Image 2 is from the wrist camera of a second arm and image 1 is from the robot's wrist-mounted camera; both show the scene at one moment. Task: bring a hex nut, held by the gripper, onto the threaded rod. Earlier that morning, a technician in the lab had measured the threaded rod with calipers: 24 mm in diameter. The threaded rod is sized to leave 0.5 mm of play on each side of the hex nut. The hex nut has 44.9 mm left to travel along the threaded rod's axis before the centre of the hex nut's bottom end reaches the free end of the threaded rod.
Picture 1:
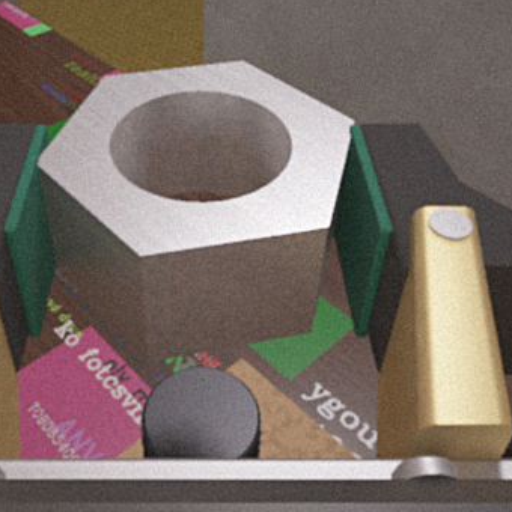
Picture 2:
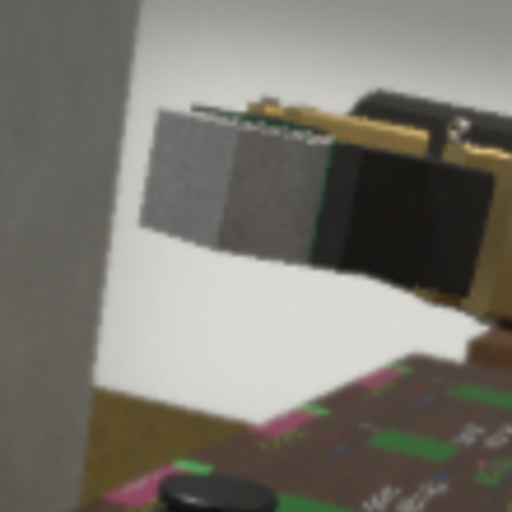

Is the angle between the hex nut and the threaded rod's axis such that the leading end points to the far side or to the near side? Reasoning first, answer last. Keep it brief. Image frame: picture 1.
If it were straight, the hex nut would be seen about 47° from end-on
It's seen about 44° from end-on
Its top leans 47 - 44 = 3° to the near side, so its leading end points to the far side
So: Far side

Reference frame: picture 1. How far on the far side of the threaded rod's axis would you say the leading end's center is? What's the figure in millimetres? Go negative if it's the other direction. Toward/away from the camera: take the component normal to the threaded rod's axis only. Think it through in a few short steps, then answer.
Picture 1: leading end at (200, 245), threaded rod at (201, 414)
Picture 2: leading end at (258, 248), threaded rod at (219, 488)
Let g be the gap along the axis, d the offset away from picture 1's camera, and s the offset to the right in picture 1
s ≈ 0.0 mm
In picture 1 it looks 24.3 mm out along the axis: 0.55 g + 0.84 d = 24.3
In picture 2 it looks 43.4 mm out along the axis: 0.97 g - 0.13 d + 0.23 s = 43.4
Solving: g = 44.7 mm, d = -0.3 mm
So: -0.3

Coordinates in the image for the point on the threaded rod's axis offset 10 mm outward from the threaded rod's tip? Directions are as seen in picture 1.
(201, 382)

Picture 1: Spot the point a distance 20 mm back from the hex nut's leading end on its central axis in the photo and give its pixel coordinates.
(200, 143)

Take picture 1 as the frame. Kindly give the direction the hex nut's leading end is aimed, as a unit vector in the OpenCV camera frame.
[0.00, 0.79, 0.61]

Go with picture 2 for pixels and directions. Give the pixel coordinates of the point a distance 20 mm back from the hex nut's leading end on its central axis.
(280, 133)

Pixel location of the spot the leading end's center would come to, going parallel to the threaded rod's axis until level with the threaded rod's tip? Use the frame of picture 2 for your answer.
(221, 488)

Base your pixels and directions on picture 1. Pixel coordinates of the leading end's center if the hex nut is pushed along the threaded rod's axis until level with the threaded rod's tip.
(201, 416)
